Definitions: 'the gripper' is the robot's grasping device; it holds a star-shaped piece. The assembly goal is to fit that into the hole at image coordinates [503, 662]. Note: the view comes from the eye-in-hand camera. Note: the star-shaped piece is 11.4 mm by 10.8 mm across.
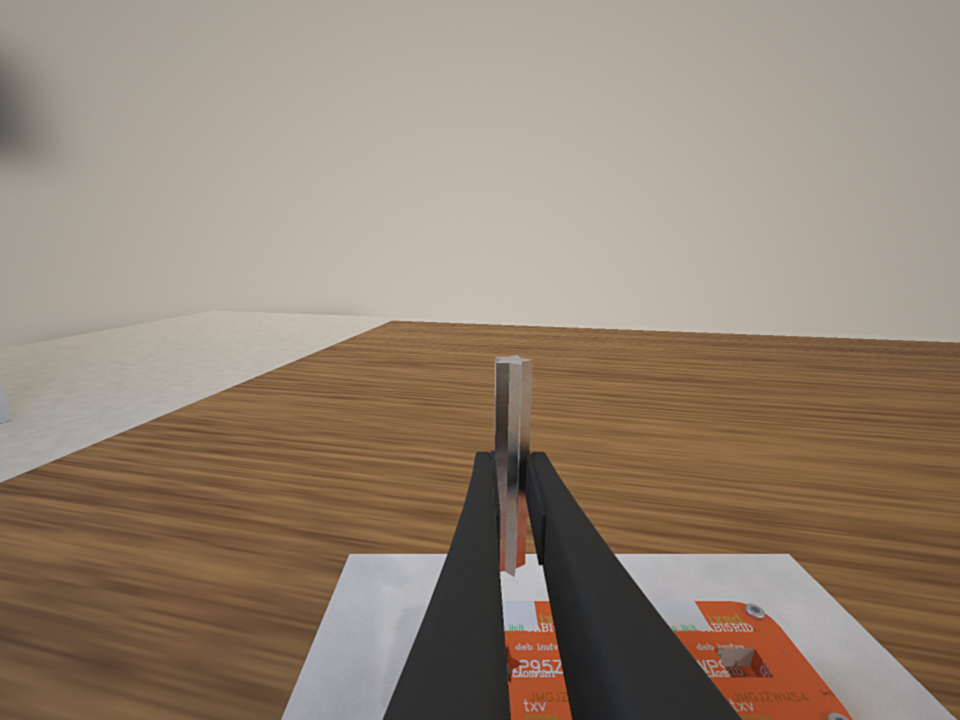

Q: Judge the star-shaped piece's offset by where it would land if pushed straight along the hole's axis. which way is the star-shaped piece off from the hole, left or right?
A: right
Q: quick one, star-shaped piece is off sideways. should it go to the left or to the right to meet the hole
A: to the left
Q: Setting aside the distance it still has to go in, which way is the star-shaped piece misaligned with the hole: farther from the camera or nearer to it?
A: Farther
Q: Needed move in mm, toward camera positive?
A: 15.8 mm
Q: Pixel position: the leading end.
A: [507, 564]
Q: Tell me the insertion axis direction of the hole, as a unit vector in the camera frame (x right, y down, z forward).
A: [0.00, 0.96, 0.27]
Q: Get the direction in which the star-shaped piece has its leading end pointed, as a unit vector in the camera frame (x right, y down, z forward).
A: [0.00, 0.96, 0.27]
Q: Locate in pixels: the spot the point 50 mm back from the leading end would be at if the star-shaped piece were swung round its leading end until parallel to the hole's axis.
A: [510, 427]
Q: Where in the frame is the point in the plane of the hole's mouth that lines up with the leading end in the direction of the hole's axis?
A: [506, 619]
